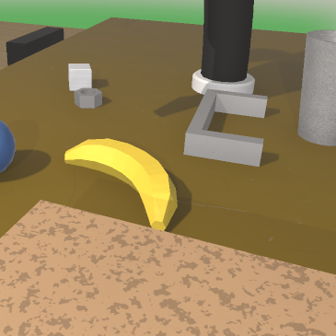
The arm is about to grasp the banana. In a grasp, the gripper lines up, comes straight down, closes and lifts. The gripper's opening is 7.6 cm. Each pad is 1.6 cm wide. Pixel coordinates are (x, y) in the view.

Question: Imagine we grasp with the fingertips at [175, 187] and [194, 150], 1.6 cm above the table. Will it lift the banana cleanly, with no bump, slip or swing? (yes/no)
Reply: no
